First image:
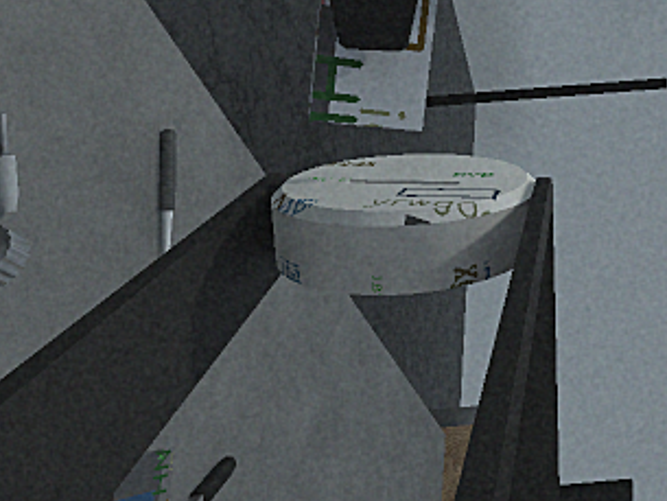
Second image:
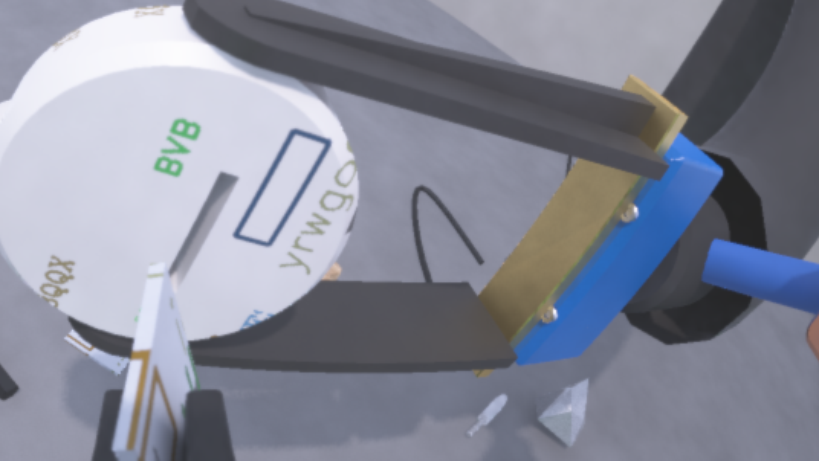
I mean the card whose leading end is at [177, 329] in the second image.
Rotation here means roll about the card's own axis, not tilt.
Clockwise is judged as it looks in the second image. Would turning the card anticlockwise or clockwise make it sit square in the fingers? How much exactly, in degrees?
clockwise, 13°
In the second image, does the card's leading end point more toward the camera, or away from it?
away
